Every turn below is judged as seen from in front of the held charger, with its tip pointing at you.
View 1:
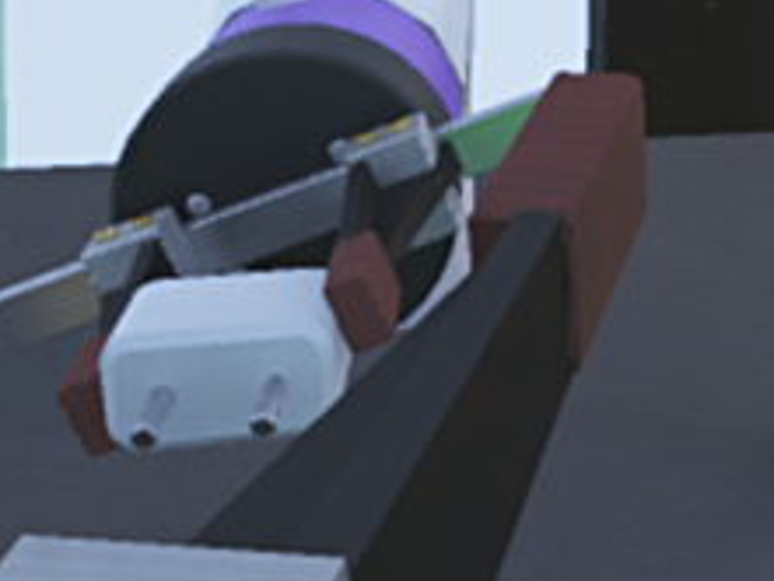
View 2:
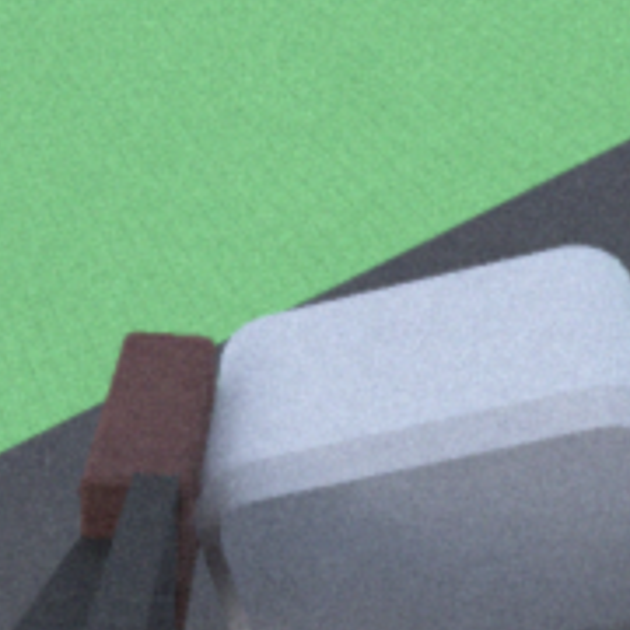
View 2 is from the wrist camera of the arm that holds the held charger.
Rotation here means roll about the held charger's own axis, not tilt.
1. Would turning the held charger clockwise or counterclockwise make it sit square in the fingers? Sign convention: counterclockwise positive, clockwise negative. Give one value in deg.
18

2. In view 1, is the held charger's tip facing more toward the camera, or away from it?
Toward
